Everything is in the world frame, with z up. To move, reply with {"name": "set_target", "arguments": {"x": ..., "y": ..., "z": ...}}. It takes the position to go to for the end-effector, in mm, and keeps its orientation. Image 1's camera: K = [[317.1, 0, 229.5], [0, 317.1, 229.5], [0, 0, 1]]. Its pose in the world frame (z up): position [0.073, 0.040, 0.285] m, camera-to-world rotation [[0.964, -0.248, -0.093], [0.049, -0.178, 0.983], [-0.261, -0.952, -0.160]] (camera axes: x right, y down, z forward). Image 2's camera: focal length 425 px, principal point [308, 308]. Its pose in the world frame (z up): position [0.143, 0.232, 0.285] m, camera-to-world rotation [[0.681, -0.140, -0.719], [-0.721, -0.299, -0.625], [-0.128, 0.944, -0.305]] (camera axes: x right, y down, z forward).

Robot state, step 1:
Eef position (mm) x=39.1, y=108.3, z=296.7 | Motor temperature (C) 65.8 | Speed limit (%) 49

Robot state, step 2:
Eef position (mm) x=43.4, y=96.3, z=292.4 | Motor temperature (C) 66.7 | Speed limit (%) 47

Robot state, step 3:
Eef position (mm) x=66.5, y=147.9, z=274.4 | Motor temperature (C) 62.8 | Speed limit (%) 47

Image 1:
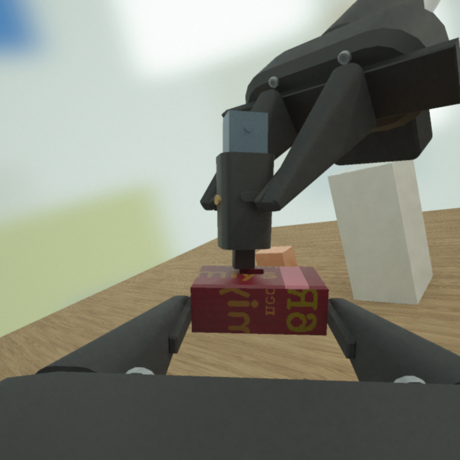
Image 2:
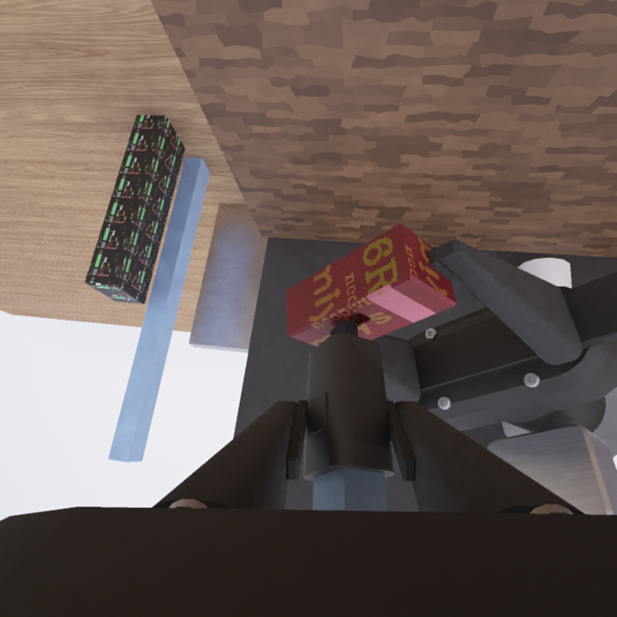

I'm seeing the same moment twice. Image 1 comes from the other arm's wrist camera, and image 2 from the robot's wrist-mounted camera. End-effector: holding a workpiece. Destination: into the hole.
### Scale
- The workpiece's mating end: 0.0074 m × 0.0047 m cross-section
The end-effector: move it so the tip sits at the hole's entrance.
{"name": "set_target", "arguments": {"x": 69.0, "y": 146.7, "z": 272.8}}
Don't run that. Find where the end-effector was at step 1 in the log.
x=39.1, y=108.3, z=296.7
